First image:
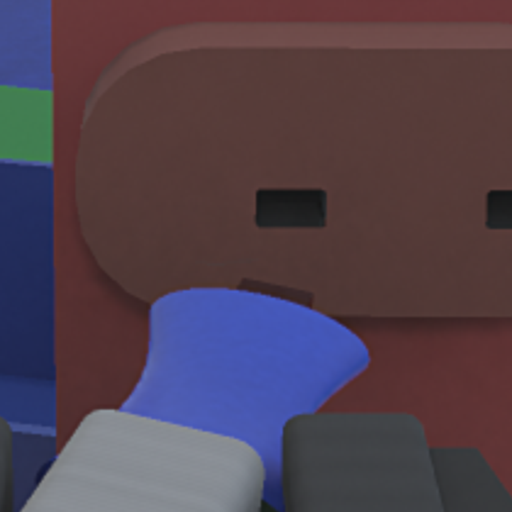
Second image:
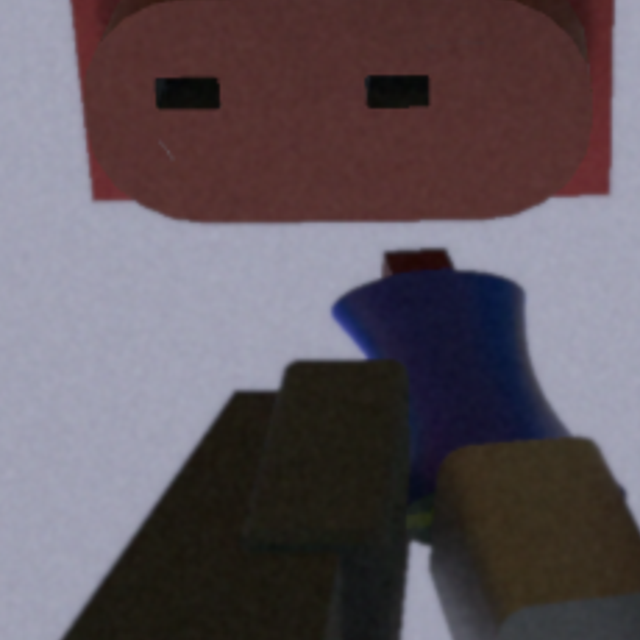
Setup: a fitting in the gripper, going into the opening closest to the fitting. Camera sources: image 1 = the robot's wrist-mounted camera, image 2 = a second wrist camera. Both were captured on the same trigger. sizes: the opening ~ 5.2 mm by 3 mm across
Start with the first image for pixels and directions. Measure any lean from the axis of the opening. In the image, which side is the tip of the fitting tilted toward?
Right
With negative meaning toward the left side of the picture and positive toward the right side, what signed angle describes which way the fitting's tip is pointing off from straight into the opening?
+15°
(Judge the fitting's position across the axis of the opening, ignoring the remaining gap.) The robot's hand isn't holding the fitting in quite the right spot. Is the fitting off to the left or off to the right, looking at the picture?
It's off to the left.
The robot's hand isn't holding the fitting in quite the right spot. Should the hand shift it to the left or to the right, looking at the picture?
It should shift it to the right.
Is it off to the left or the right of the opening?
left
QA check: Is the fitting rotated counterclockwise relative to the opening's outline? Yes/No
No
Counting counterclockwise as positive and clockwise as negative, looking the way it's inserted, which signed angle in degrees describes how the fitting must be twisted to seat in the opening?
6°
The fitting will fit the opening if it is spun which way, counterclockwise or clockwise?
counterclockwise
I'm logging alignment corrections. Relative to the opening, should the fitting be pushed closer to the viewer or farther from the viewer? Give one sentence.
It should be pushed farther from the viewer.
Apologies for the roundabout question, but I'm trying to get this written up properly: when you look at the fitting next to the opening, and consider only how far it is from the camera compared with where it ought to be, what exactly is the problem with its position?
It's too close to the camera
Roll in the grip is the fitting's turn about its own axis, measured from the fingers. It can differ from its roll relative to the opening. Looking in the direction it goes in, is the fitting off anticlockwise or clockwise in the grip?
clockwise
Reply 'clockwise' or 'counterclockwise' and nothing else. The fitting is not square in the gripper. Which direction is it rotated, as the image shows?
clockwise
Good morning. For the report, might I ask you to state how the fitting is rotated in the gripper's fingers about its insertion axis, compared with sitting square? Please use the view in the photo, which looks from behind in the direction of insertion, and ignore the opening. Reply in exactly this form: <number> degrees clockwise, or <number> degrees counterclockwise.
6 degrees clockwise
